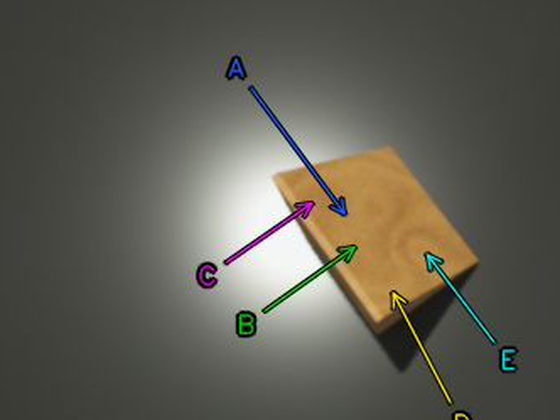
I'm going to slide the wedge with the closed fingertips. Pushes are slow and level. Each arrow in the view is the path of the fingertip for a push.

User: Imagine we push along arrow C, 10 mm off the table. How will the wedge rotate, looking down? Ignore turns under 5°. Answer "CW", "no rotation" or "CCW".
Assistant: CW
